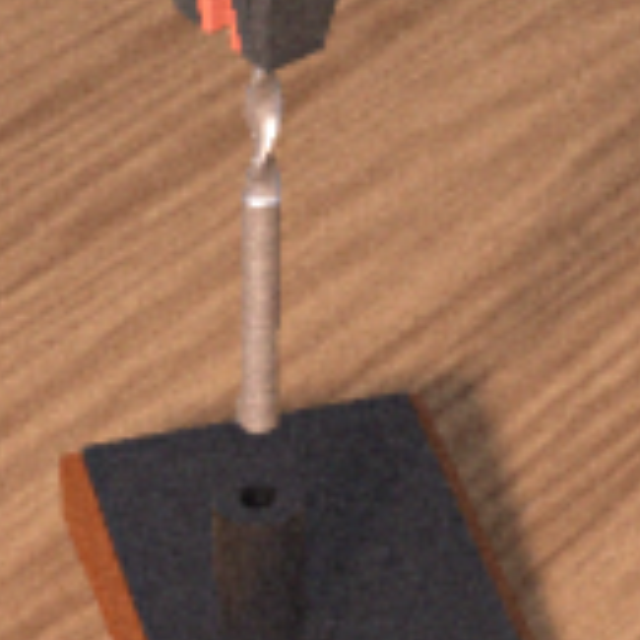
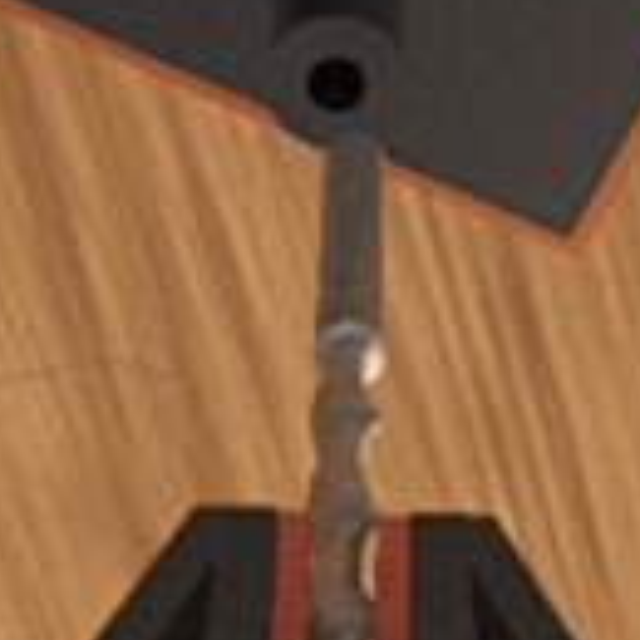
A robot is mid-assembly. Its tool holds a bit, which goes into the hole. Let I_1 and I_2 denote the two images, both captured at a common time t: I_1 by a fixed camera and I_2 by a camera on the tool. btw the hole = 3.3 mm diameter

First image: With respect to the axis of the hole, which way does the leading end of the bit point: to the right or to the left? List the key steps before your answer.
Leading end at [258, 424]
30 mm back along its center line: [262, 108]
If it were straight, that would be at [244, 115]
The difference has a component of 18.6 px to the right
At about 13.11 px/mm, that's 18.6 / 13.11 = 1.4 mm
Its back end leans asin(1.4 / 30) = 3° that way, so its leading end points to the left
Answer: left

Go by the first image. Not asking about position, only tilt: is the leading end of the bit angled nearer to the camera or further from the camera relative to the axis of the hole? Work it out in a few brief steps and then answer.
If it were straight, the bit would be seen about 52° from end-on
It's seen about 54° from end-on
Its back end leans 54 - 52 = 2° further from the camera, so its leading end points nearer to the camera
Answer: nearer

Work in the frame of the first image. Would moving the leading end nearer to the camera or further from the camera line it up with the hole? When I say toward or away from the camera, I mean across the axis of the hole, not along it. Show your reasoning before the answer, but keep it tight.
The first image: leading end at [258, 424], hole at [257, 496]
The second image: leading end at [354, 160], hole at [336, 84]
Let g be the gap along the axis, d the offset away from the first image's camera, and s the offset to the right in the first image
s ≈ 0.4 mm
In the first image it looks 5.9 mm out along the axis: 0.78 g + 0.62 d = 5.9
In the second image it looks 3.7 mm out along the axis: 0.41 g - 0.51 d - 0.76 s = 3.7
Solving: g = 8.4 mm, d = -1.1 mm
Answer: further
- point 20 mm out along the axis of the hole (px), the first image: [248, 301]
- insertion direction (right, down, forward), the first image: [-0.05, 0.76, 0.65]
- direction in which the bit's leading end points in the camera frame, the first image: [-0.10, 0.78, 0.62]
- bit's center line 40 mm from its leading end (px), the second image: [343, 568]
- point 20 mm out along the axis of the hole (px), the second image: [327, 260]
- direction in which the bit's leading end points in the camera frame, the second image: [0.00, -0.51, 0.86]
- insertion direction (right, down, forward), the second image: [0.00, -0.55, 0.83]
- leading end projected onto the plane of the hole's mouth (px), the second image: [357, 91]
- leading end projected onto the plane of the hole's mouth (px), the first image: [262, 504]

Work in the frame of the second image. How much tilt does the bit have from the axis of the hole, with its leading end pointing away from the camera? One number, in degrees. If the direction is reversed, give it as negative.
+3

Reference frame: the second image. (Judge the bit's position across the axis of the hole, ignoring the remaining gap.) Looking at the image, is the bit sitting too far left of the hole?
No

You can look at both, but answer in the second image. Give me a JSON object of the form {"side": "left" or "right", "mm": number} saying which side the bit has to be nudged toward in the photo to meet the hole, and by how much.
{"side": "left", "mm": 1.1}
